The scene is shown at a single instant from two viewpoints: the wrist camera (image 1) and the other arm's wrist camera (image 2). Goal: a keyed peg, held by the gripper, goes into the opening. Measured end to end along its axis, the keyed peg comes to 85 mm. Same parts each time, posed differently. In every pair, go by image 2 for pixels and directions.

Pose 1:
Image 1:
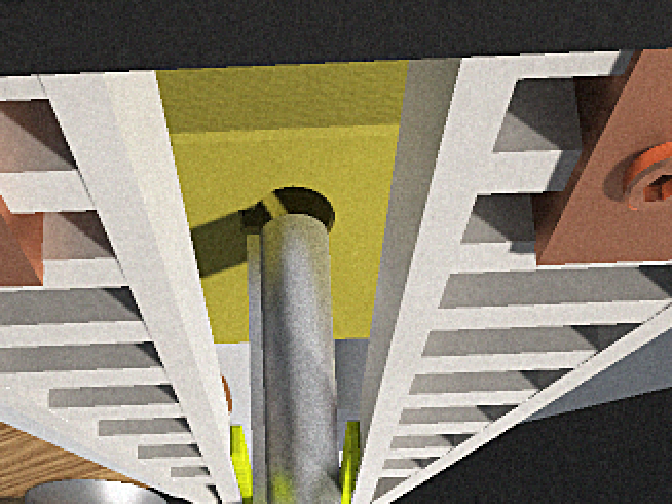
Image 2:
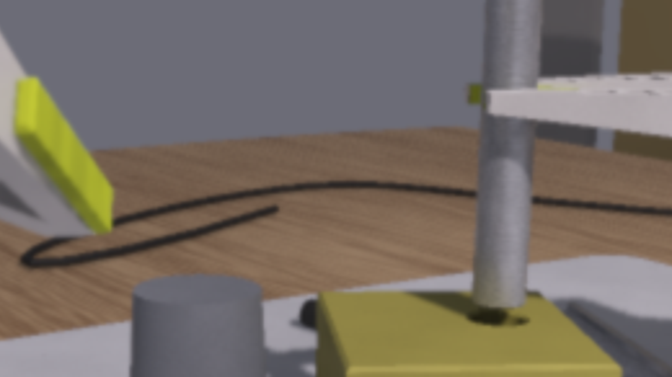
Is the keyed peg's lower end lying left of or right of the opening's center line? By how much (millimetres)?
0 mm
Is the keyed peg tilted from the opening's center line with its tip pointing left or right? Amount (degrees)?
0°
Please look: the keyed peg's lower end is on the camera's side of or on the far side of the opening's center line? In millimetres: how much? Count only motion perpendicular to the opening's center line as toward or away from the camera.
0 mm
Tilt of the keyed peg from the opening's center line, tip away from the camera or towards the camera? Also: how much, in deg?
0°
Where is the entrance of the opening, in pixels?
(497, 318)

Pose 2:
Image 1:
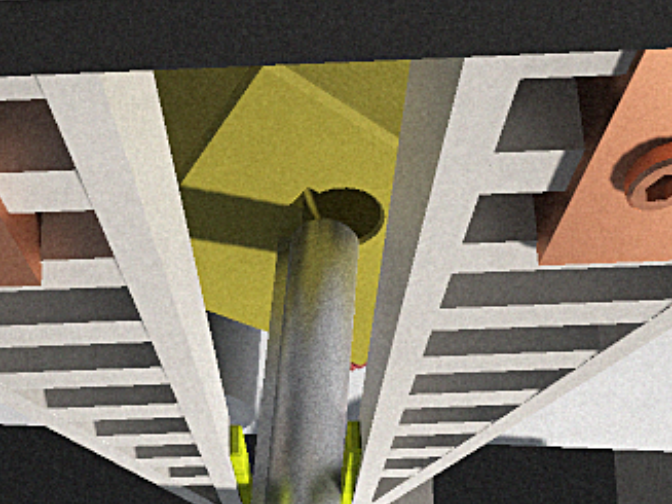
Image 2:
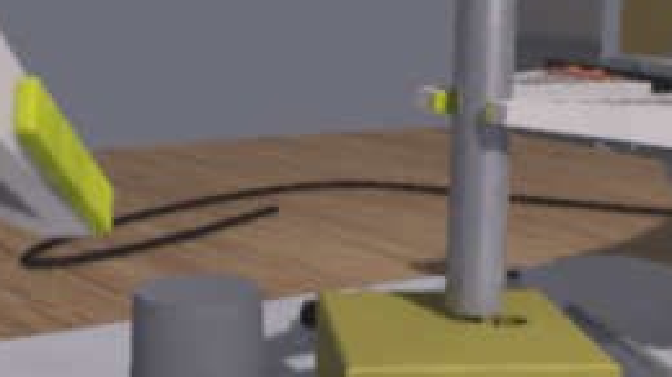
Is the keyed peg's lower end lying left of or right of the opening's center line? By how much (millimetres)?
5 mm left
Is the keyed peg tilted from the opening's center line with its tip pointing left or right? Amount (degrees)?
0°
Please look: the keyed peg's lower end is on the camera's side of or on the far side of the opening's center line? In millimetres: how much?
2 mm to the camera's side
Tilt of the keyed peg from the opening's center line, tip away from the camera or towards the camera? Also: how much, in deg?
7° towards
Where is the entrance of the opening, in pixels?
(497, 318)

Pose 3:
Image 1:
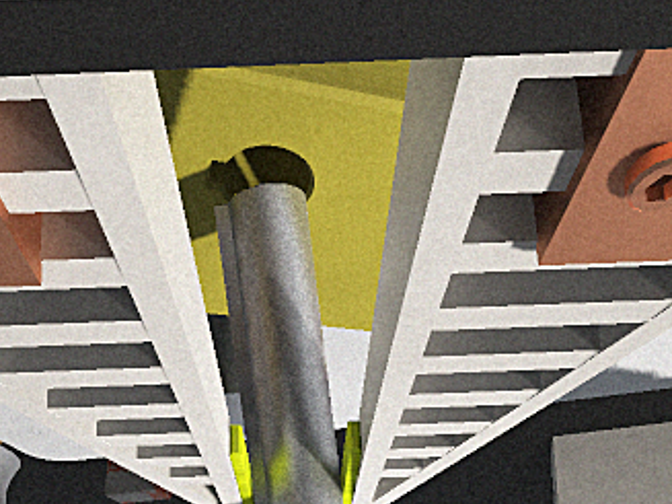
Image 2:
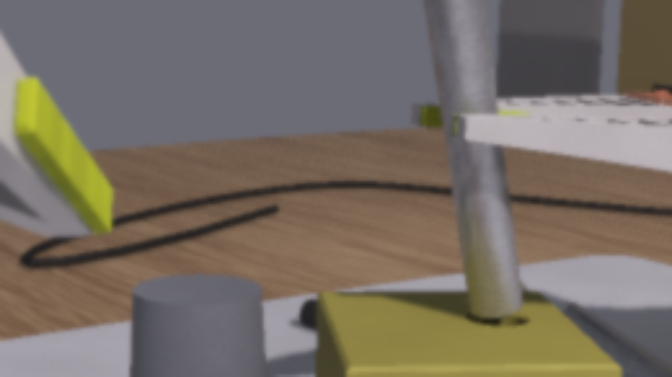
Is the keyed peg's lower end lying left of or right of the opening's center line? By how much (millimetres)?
0 mm
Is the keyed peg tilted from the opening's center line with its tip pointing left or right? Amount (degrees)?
10° right
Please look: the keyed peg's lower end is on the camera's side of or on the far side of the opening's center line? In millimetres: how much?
0 mm
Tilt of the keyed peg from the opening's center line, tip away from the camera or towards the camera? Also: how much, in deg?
12° away
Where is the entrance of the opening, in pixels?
(497, 318)

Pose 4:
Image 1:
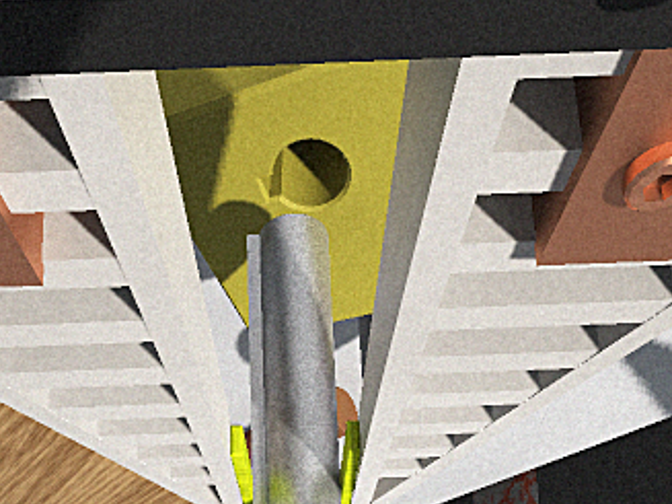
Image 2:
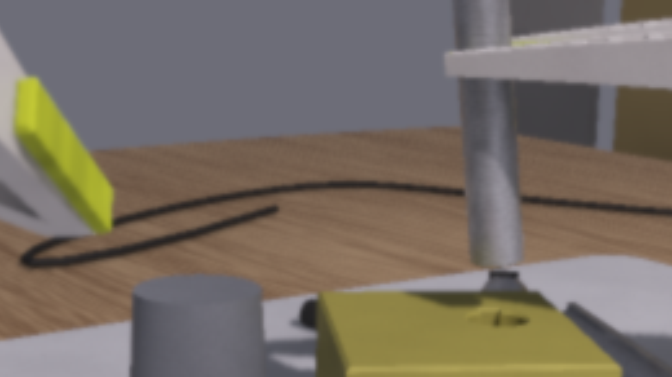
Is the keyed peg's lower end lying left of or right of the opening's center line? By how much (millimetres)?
1 mm left
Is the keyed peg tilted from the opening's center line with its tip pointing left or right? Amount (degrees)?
6° right
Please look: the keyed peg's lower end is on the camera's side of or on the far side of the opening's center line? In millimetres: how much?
3 mm to the far side
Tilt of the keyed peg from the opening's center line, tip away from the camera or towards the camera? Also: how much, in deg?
2° away
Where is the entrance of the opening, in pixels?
(497, 318)

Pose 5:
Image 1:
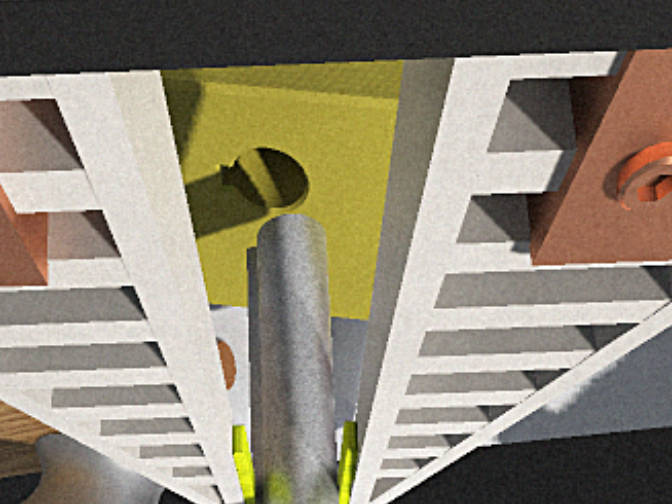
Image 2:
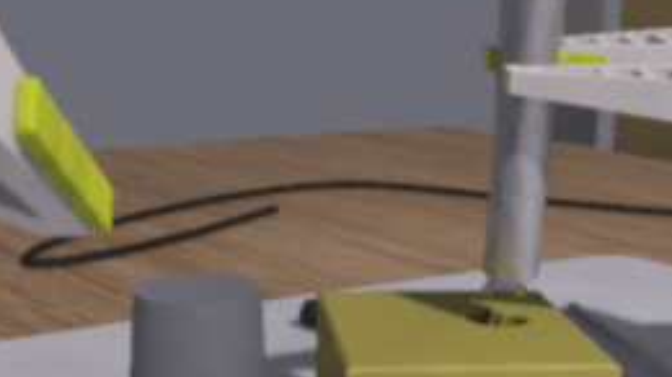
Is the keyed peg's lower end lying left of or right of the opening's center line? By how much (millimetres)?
2 mm right
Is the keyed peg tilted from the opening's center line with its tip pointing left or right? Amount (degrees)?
2° left
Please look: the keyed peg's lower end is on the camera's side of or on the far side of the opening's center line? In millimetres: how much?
5 mm to the camera's side
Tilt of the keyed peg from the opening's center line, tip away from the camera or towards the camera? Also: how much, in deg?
9° away
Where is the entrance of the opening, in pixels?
(497, 318)
